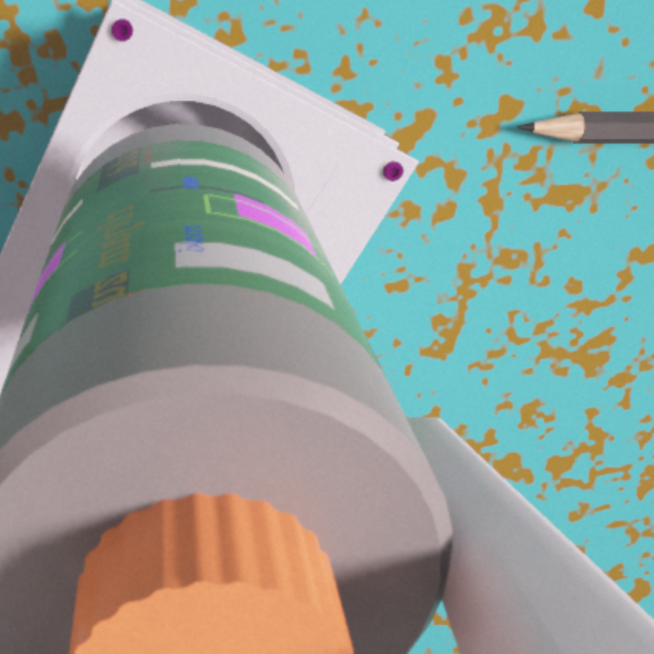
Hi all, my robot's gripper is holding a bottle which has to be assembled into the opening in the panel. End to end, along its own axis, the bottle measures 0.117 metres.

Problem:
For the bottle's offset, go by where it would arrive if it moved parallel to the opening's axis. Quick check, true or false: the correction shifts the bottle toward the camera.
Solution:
False
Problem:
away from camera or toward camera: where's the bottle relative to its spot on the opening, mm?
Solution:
toward camera, 7.2 mm
